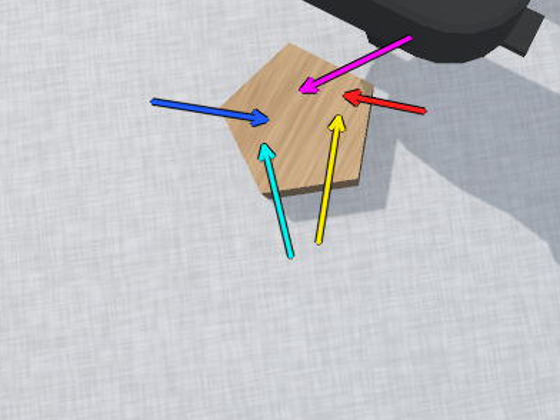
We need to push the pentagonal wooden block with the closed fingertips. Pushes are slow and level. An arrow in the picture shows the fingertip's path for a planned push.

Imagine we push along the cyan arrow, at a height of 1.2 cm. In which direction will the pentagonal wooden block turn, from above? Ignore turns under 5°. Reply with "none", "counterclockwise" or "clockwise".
clockwise

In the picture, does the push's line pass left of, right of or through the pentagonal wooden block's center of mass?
Left of it

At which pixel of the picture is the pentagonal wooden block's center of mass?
(302, 126)

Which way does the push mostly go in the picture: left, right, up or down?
up
